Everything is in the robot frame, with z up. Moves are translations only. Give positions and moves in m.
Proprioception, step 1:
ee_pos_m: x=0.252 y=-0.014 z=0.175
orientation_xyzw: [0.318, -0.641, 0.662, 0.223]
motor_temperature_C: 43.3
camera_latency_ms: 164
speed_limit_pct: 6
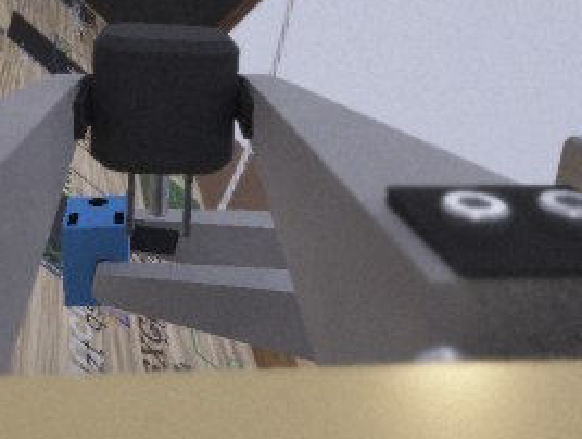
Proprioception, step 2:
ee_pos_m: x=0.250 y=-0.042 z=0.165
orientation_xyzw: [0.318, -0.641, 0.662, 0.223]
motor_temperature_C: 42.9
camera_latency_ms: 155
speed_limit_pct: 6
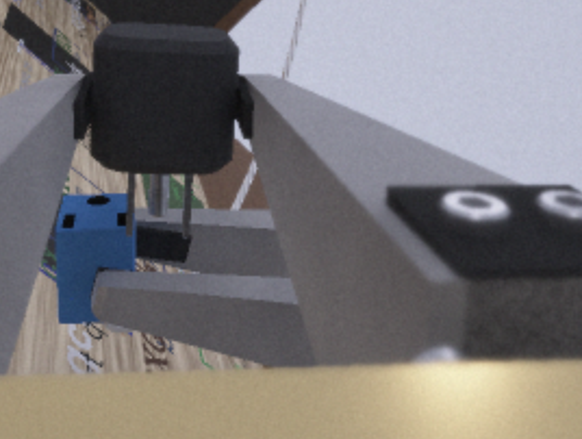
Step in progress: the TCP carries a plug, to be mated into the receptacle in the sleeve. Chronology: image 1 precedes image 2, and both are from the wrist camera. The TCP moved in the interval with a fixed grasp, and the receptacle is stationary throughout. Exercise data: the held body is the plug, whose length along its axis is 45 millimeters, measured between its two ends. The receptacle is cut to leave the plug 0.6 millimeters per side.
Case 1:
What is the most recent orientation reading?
[0.318, -0.641, 0.662, 0.223]

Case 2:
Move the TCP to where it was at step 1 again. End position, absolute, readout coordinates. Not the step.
x=0.252 y=-0.014 z=0.175

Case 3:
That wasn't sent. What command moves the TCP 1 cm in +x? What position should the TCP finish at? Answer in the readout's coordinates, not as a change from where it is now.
x=0.260 y=-0.042 z=0.165
